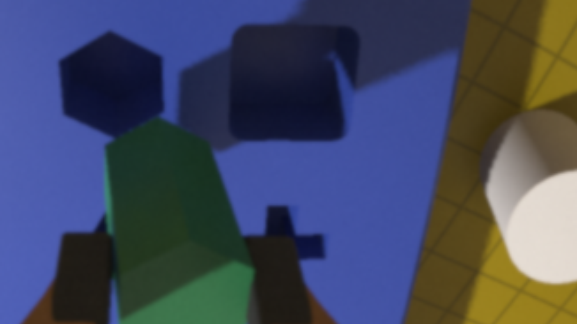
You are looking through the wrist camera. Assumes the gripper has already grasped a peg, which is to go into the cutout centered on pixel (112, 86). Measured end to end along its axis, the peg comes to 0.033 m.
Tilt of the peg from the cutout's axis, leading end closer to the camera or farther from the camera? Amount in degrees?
0°
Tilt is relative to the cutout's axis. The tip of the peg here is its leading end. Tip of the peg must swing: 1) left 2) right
2
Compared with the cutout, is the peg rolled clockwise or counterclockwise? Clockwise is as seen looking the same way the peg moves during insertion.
clockwise
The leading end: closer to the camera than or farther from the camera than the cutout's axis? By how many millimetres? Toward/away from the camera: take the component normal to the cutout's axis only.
10 mm farther
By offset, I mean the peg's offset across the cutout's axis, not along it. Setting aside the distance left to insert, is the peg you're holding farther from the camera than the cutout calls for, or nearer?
Farther
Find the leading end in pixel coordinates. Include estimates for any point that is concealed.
[156, 169]
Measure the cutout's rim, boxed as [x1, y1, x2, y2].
[58, 33, 164, 135]
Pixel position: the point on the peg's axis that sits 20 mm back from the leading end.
[172, 242]
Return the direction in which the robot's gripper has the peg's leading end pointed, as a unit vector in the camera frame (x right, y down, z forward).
[-0.10, -0.63, 0.77]
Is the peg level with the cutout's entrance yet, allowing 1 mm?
no
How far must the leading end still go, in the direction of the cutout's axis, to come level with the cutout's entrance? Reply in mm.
11 mm
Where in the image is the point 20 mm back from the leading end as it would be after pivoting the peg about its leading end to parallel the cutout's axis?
[158, 241]
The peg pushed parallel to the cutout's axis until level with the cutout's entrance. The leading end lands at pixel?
[155, 138]
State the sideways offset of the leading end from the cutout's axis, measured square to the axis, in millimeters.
12
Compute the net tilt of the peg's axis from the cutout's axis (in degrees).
5
